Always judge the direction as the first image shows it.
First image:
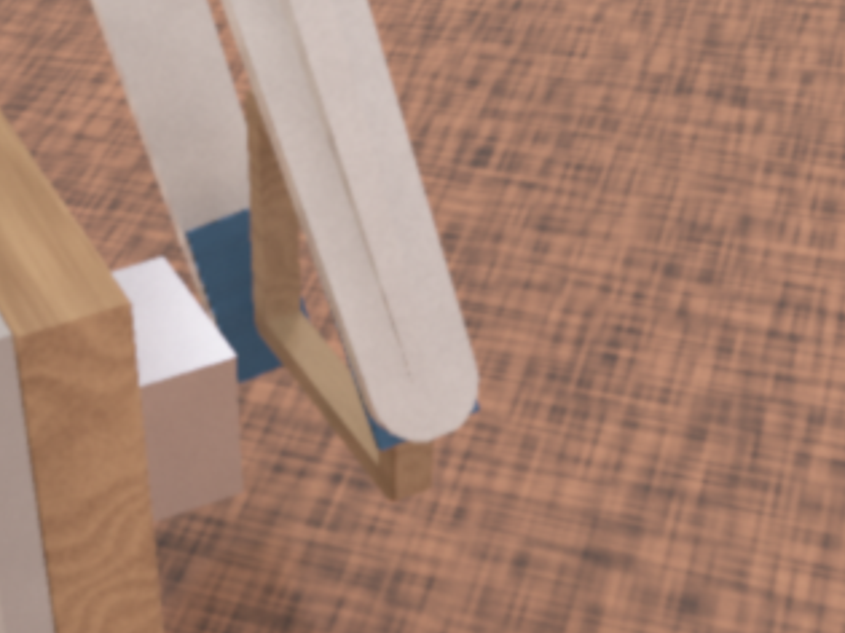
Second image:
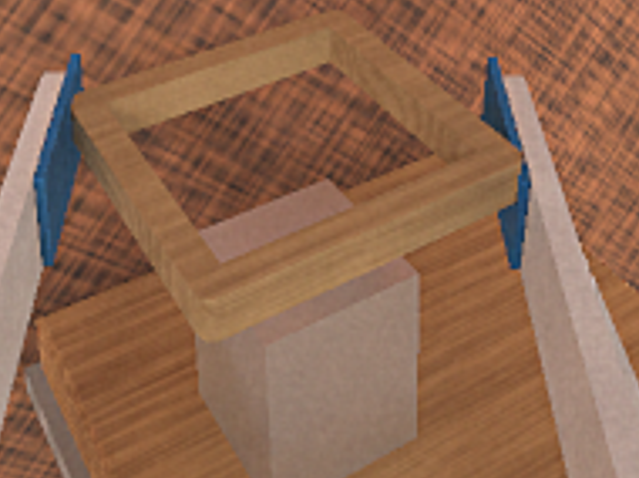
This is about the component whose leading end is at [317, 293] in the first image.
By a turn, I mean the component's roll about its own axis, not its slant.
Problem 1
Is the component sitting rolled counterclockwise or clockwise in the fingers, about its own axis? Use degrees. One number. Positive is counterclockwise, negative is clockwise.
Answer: -30
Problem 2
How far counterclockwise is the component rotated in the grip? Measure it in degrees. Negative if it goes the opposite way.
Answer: -30
